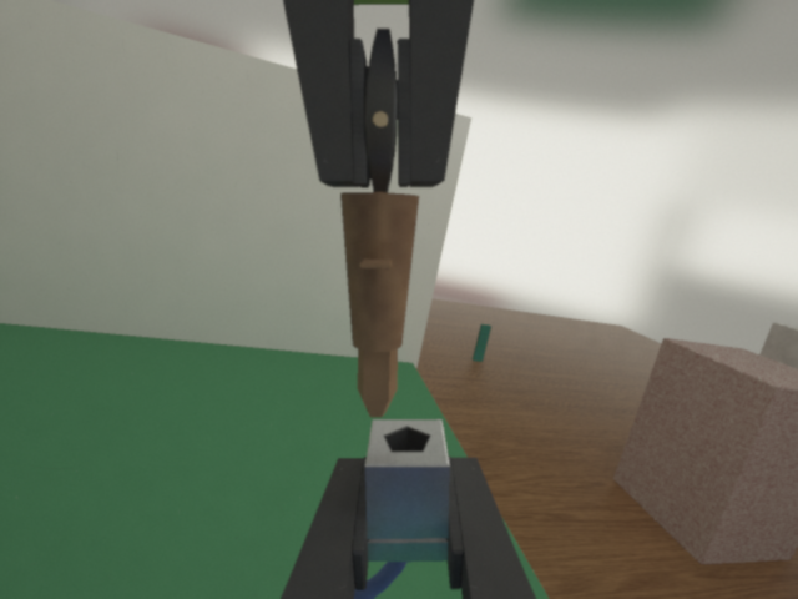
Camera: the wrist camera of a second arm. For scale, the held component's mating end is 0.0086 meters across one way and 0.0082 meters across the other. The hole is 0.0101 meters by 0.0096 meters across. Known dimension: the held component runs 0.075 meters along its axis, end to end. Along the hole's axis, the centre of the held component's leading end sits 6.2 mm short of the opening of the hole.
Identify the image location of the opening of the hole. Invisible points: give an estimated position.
(407, 439)
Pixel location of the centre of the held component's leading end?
(376, 413)
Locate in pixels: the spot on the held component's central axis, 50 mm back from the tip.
(381, 174)
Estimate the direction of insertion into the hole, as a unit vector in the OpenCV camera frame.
[0.01, 0.98, 0.22]
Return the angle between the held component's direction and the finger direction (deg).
3.2 degrees
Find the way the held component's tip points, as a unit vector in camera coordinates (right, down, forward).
[-0.03, 0.98, 0.18]
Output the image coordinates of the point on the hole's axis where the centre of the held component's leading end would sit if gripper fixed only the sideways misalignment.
(407, 414)
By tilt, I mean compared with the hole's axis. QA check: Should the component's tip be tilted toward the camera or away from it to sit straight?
The tip should be tilted 2.3° away from the camera.
